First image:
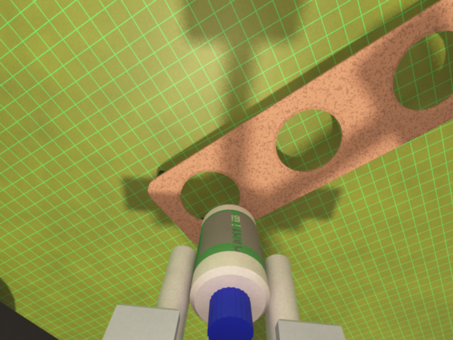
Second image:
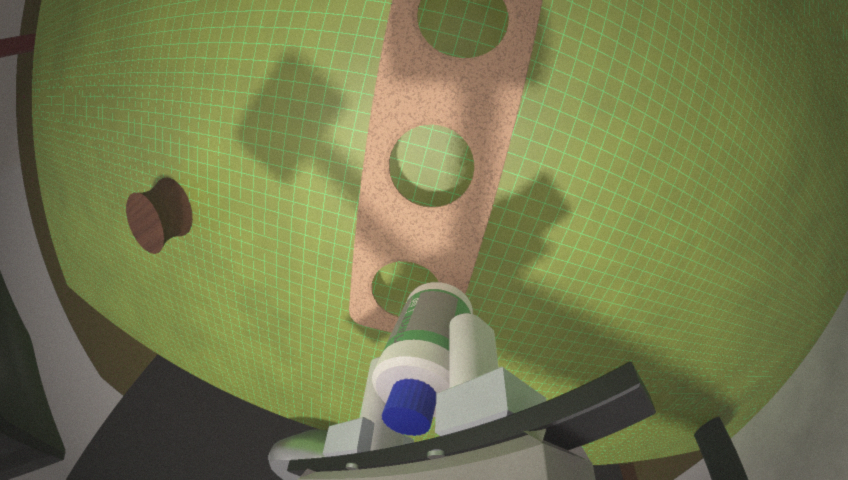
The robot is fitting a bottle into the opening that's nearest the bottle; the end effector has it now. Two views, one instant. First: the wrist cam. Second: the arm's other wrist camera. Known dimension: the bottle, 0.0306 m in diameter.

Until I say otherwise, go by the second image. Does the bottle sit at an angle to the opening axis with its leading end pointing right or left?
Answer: right
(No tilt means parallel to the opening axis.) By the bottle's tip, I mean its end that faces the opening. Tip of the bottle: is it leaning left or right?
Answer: Right.
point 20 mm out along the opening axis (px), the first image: (209, 221)
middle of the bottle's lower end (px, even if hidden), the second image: (439, 309)
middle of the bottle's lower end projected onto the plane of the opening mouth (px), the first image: (228, 217)
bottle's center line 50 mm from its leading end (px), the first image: (229, 299)
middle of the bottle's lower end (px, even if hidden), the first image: (228, 226)
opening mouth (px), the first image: (210, 198)
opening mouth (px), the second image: (405, 293)
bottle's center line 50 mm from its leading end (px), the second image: (415, 390)
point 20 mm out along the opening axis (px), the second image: (399, 320)
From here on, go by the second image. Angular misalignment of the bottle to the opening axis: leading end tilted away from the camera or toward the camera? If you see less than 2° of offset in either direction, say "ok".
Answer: away
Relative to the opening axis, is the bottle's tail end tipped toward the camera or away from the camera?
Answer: toward
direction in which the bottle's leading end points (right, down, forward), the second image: [0.20, -0.36, 0.91]
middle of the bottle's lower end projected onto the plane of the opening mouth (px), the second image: (440, 298)
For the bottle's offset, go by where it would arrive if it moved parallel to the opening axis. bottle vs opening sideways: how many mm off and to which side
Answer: 16.9 mm, right
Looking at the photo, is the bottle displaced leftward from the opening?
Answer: No
